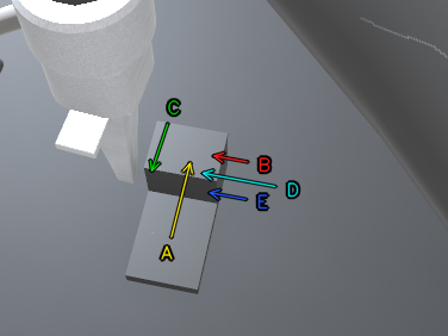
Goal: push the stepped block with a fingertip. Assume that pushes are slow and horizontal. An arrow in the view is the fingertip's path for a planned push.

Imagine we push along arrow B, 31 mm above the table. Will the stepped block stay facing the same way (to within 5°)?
No.
